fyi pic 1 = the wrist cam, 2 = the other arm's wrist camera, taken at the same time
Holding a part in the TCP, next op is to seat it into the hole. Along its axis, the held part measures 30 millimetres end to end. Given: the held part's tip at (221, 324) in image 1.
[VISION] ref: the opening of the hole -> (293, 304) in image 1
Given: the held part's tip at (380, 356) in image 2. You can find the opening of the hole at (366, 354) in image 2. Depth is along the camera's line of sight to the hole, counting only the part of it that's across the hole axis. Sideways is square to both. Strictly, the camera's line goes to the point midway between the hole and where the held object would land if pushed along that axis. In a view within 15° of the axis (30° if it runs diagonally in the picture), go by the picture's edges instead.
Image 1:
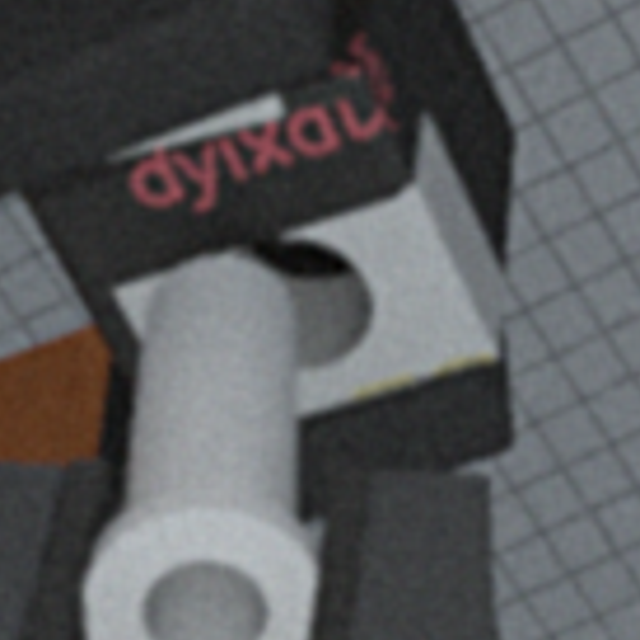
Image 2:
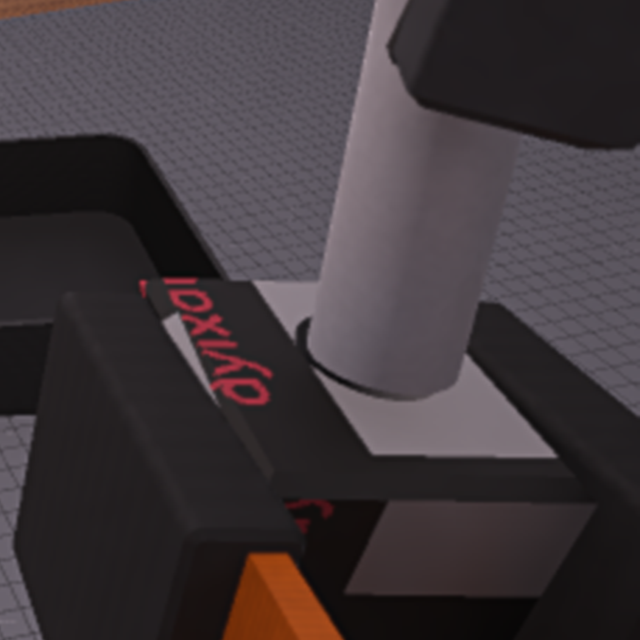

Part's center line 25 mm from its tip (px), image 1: (208, 558)
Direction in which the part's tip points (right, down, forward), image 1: [-0.08, -0.44, 0.89]
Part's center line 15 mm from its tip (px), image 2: (430, 146)
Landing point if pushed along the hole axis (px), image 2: (367, 388)
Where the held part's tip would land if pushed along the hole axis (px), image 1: (227, 297)
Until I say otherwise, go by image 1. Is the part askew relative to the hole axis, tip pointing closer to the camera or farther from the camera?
Farther
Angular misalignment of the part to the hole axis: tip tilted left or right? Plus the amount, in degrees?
Left, 5°
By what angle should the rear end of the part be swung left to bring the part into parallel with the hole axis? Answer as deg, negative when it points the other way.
5
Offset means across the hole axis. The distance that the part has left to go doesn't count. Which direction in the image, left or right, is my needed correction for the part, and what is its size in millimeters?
Right, 3.9 mm
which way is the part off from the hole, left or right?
left
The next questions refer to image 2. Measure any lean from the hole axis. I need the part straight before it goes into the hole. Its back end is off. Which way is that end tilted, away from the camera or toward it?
Away from the camera.
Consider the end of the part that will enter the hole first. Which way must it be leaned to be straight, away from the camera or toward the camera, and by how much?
Away from the camera, 4°
